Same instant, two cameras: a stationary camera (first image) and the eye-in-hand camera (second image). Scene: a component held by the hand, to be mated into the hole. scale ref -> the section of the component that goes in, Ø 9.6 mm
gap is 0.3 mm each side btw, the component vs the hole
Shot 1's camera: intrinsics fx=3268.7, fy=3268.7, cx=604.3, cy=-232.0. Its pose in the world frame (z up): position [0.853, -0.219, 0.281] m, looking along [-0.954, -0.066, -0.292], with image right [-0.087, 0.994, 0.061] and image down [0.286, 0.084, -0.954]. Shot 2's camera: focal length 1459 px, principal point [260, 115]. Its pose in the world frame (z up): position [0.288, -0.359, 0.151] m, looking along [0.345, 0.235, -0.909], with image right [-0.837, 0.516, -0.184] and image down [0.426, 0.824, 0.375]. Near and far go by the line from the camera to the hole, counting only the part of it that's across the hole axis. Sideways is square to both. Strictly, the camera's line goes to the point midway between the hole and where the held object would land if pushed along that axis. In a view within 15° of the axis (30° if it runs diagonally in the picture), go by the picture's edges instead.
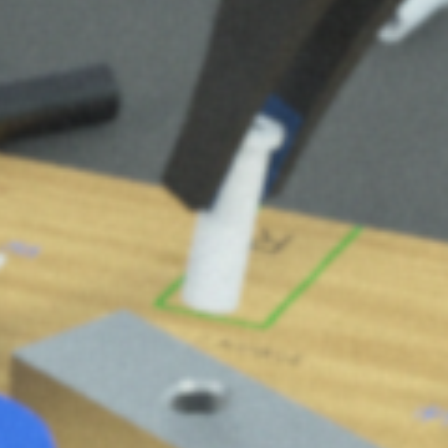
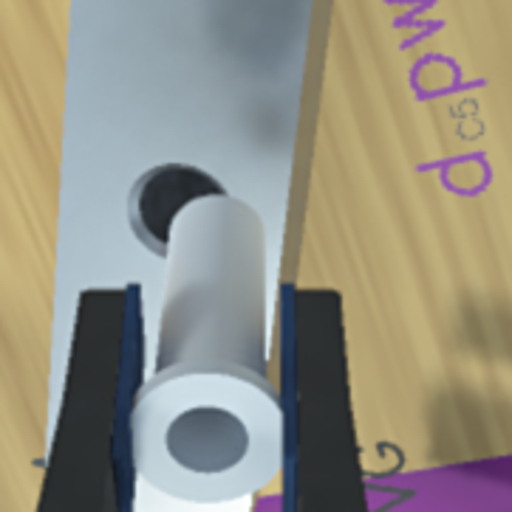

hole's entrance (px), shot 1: [198, 397]
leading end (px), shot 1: [209, 300]
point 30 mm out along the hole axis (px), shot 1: [203, 238]
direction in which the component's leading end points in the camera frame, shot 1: [-0.21, 0.96, 0.17]
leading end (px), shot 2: [217, 237]
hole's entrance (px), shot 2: [180, 213]
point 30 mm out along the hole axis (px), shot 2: [104, 355]
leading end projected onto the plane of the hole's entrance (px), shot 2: [245, 179]
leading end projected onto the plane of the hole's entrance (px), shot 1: [207, 373]

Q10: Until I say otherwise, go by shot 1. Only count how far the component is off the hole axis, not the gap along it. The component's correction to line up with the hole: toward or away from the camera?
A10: Toward

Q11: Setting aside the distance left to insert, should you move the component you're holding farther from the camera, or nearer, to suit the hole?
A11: Nearer

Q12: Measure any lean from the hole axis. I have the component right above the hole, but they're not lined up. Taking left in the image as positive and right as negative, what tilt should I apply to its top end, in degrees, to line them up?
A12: 9°

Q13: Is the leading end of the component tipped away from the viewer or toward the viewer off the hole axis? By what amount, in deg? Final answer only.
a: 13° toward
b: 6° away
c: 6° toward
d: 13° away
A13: c

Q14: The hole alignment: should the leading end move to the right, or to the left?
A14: left

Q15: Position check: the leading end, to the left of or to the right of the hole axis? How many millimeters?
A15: 1.4 mm right

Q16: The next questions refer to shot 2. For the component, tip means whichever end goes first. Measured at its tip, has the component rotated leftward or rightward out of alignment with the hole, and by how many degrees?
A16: Leftward, 11°
